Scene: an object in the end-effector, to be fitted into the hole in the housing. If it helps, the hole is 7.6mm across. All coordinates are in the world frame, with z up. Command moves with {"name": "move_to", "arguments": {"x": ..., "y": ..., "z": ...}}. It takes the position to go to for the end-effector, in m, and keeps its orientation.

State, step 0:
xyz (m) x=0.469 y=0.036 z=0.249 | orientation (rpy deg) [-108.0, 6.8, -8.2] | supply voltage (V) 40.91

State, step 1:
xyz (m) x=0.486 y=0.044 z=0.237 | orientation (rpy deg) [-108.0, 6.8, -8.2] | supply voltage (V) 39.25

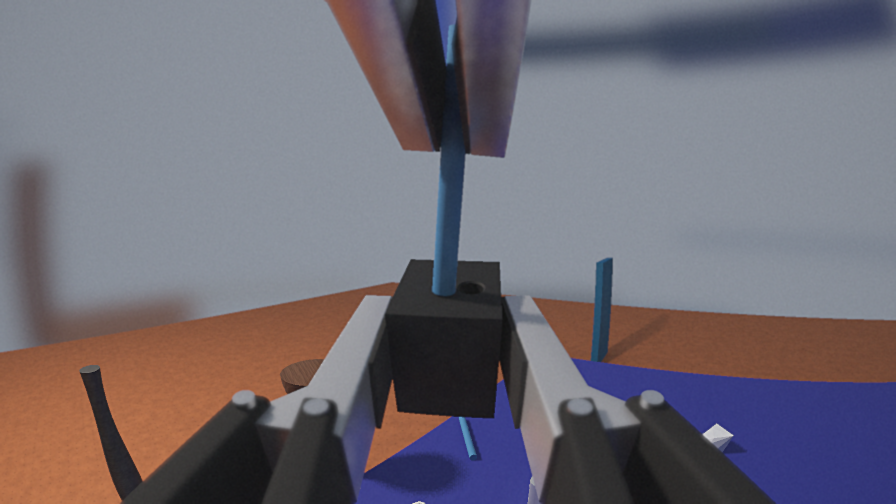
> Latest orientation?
[-108.0, 6.8, -8.2]
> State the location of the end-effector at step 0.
x=0.469 y=0.036 z=0.249
